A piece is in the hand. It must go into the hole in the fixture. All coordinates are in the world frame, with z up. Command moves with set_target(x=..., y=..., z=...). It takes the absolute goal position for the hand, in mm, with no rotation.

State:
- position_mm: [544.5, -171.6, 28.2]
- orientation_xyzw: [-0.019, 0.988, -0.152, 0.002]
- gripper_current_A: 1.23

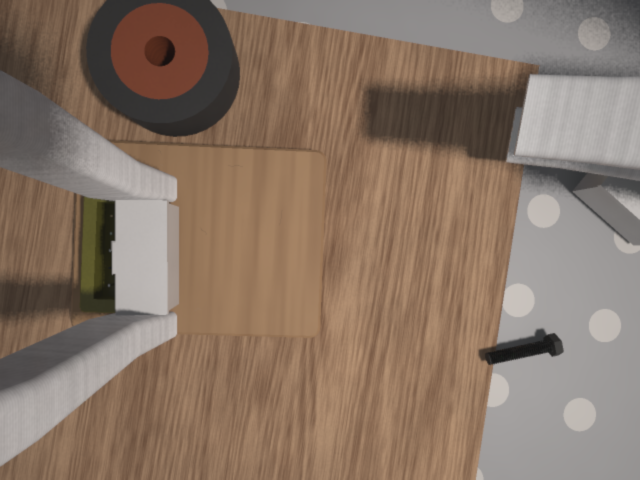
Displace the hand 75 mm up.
set_target(x=544.5, y=-171.6, z=103.2)
